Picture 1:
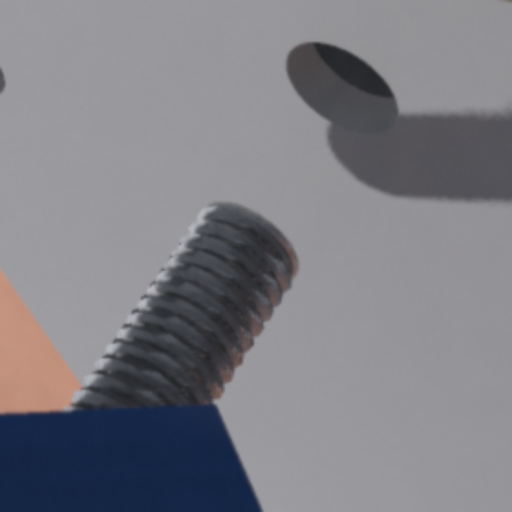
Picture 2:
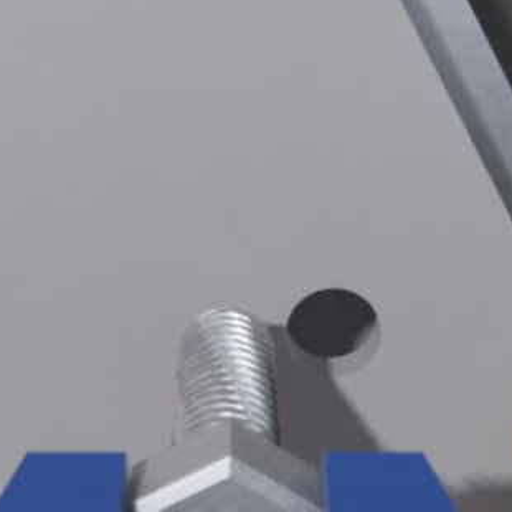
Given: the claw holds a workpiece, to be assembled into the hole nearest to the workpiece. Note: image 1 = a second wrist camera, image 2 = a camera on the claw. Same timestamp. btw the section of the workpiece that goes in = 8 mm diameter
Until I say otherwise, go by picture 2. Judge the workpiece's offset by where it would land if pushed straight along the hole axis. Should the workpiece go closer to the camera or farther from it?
Farther
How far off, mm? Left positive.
9 mm
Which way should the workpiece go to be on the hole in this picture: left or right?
right
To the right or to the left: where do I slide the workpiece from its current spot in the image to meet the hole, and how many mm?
To the right, 9 mm
